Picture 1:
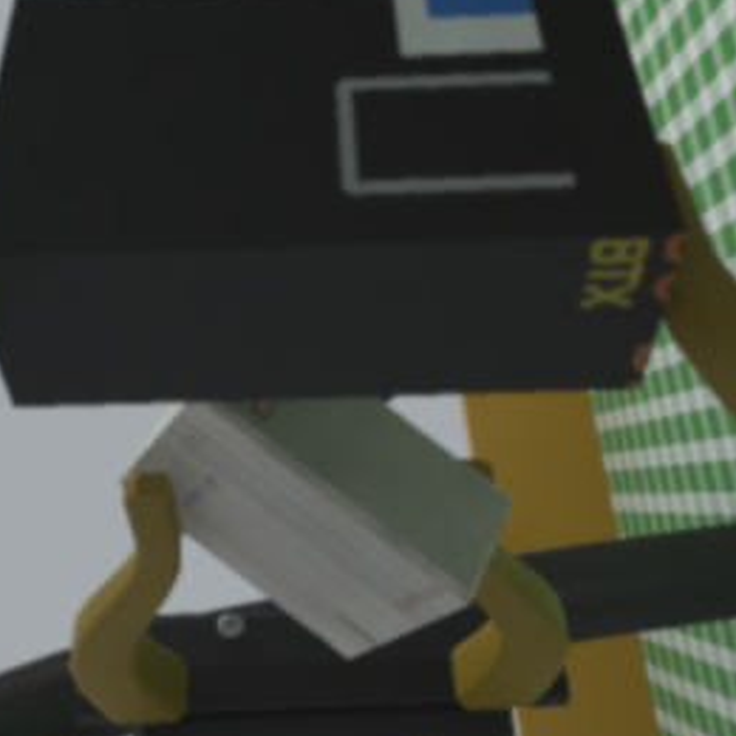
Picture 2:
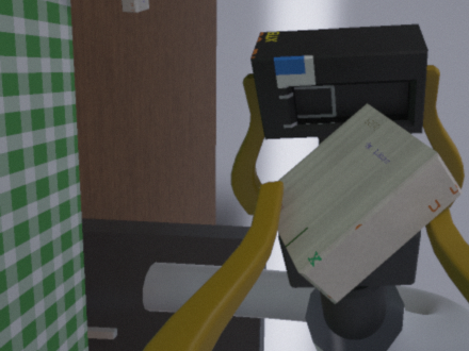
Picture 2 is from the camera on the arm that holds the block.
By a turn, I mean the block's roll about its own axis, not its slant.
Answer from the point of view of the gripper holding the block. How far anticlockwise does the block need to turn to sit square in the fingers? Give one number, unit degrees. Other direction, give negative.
-33

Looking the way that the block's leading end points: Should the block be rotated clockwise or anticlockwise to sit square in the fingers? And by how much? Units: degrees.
Clockwise, 33 degrees

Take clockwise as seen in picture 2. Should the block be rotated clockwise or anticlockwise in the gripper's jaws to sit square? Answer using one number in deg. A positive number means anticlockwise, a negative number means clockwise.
-33
